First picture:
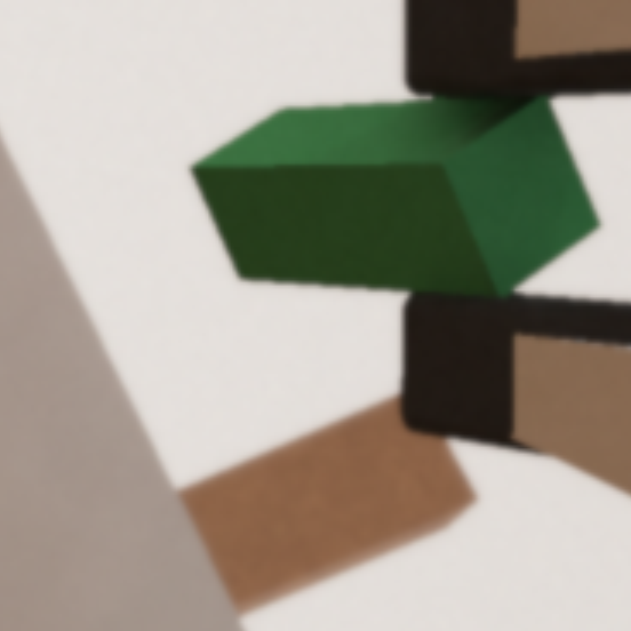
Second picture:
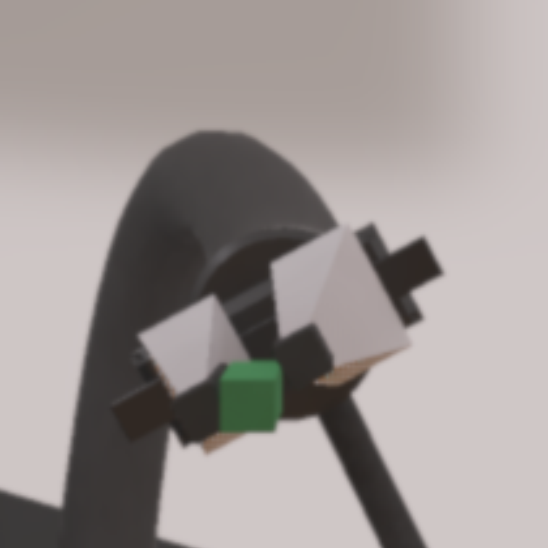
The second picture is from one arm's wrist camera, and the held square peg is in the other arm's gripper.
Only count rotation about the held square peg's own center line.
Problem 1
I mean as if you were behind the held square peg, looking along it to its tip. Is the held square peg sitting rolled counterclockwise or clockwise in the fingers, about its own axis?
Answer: counterclockwise

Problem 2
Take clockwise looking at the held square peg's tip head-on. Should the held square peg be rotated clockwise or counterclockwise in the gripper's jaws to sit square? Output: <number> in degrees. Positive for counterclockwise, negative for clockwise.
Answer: +29

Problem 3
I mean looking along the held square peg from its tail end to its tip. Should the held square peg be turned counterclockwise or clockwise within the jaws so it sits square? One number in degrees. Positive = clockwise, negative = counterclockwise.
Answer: +29

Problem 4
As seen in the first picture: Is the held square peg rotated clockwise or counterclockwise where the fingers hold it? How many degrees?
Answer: counterclockwise, 29 degrees
